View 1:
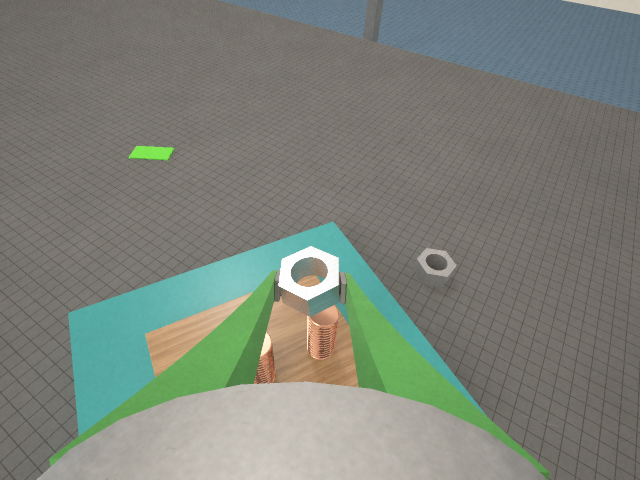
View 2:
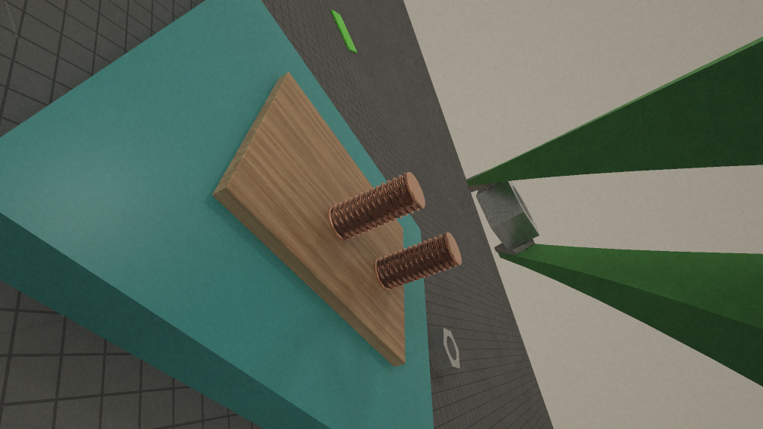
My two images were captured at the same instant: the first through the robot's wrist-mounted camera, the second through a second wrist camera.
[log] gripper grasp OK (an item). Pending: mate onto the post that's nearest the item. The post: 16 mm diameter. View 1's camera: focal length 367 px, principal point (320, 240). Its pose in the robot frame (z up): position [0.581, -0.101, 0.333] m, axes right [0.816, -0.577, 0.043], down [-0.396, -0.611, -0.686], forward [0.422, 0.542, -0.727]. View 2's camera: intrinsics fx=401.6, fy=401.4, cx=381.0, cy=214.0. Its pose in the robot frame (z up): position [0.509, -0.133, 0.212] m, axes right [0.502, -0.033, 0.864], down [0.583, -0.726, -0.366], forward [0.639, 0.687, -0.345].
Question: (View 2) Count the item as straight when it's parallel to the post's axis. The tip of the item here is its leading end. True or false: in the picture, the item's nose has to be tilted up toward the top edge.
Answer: True
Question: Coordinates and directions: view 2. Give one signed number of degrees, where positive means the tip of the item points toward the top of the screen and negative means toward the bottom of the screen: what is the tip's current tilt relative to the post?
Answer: -6
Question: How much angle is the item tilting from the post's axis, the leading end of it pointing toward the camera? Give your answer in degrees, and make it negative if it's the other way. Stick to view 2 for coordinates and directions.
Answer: -3
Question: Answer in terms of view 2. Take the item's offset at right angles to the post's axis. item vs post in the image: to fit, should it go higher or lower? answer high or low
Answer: low
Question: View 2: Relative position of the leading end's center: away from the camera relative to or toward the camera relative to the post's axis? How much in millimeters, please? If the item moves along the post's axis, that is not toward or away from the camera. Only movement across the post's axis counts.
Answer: Toward, 2 mm
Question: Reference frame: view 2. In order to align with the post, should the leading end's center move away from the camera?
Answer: Yes
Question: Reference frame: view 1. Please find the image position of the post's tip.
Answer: (323, 312)
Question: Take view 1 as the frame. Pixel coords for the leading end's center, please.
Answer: (311, 289)
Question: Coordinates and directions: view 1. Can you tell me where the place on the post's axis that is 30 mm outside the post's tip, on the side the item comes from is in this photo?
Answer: (327, 276)
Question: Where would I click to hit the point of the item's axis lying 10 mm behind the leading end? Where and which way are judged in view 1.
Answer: (309, 276)
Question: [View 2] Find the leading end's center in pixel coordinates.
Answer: (492, 218)
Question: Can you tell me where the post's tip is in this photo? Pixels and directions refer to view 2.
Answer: (454, 248)
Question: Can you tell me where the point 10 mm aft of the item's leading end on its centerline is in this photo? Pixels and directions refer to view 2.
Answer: (514, 207)
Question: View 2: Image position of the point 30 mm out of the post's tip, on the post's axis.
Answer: (522, 223)
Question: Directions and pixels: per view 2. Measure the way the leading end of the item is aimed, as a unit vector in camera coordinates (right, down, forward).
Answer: [-0.81, 0.46, 0.37]
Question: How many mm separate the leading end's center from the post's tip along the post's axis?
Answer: 20 mm
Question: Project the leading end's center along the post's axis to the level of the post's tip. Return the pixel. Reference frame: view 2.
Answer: (448, 235)
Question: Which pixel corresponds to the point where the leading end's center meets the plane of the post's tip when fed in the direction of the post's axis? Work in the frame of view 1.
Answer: (310, 312)
